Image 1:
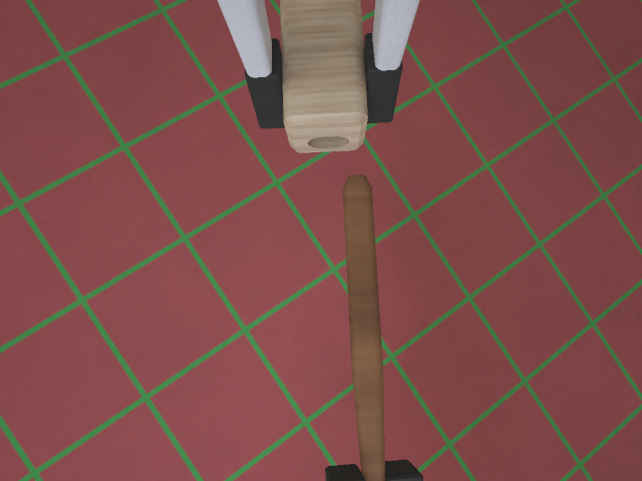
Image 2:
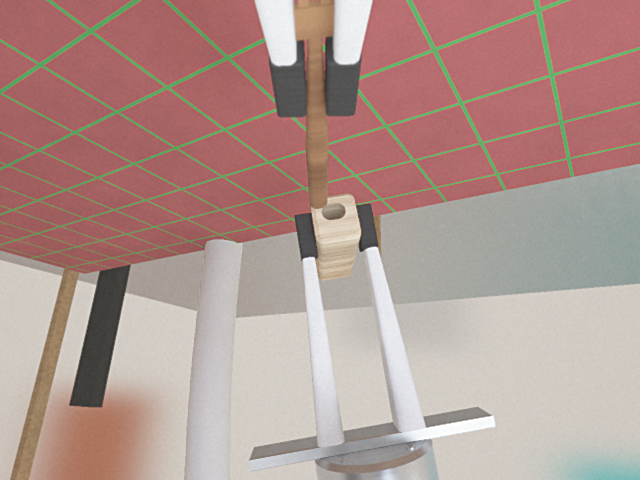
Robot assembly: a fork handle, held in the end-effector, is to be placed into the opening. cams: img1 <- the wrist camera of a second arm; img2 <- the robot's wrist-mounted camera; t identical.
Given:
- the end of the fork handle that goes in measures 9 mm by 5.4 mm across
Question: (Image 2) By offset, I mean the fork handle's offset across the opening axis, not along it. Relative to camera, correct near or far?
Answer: Far
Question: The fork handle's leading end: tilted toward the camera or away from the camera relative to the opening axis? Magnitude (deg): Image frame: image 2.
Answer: 0°
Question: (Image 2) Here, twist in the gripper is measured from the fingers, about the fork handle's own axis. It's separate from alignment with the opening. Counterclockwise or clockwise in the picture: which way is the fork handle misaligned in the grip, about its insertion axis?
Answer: counterclockwise
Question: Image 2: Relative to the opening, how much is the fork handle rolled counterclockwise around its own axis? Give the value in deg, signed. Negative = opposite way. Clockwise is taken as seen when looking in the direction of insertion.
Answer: -1
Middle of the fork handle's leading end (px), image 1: [356, 176]
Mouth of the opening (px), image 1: [328, 142]
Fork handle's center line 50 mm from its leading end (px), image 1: [366, 343]
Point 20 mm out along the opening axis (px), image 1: [331, 205]
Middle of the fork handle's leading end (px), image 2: [318, 205]
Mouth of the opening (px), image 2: [333, 211]
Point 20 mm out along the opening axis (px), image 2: [334, 195]
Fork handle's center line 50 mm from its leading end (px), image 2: [317, 156]
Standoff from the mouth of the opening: 11.4 mm
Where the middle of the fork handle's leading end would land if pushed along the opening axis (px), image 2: [318, 214]
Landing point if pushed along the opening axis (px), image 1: [354, 140]
